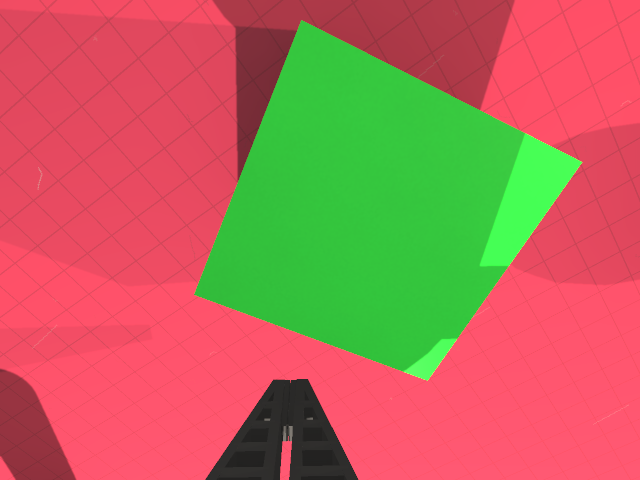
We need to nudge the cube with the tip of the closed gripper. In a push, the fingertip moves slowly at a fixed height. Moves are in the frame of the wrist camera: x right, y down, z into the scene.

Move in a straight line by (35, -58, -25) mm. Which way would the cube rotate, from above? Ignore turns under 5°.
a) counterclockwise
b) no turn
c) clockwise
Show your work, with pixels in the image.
The push goes from (291, 387) to (413, 206).
In the image, it goes mostly up.
The center of mass is at (361, 189). Projected to the push's height, it's at (365, 199).
The push's line passes right of the center of mass.
Pushing up, right of the center of mass, turns it counterclockwise.
Answer: a

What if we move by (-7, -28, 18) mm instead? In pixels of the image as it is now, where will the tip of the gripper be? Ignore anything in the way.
(275, 296)

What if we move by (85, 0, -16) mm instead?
(576, 406)

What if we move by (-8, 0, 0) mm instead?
(267, 387)
